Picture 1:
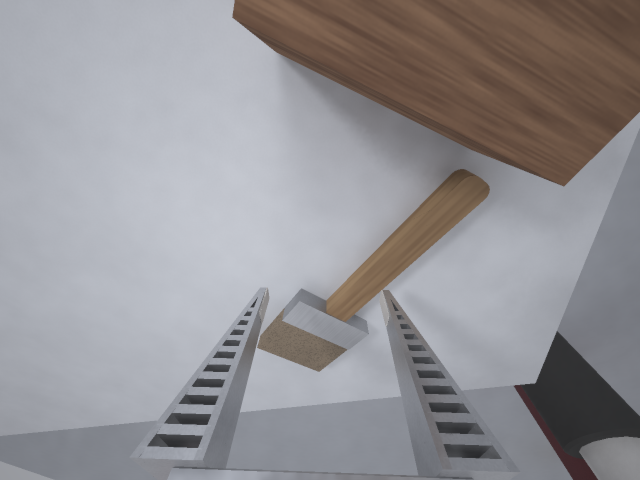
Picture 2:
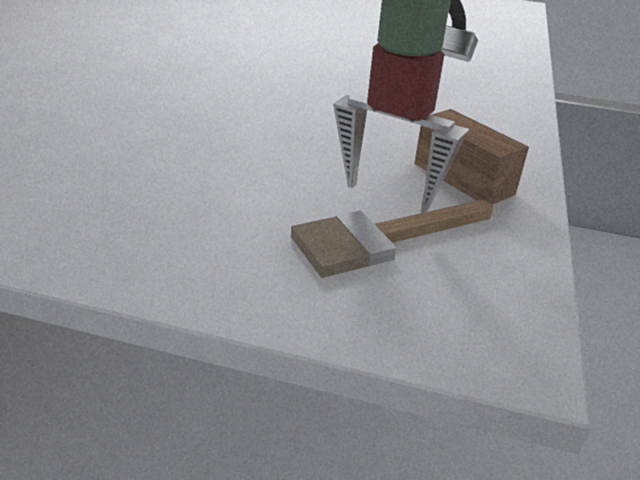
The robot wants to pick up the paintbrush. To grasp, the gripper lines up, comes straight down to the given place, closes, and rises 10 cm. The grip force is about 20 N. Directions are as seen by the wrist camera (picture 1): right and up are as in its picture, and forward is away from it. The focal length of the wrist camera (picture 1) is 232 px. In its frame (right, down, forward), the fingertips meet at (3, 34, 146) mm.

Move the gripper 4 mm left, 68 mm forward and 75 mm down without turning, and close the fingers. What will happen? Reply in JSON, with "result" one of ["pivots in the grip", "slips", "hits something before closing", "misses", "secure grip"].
{"result": "slips"}

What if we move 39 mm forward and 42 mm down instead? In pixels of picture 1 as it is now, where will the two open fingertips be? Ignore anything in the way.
(279, 334) and (367, 336)

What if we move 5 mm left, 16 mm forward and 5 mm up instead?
(266, 280) and (366, 282)

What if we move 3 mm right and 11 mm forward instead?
(277, 289) and (380, 291)

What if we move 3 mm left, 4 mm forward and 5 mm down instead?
(265, 299) and (374, 301)
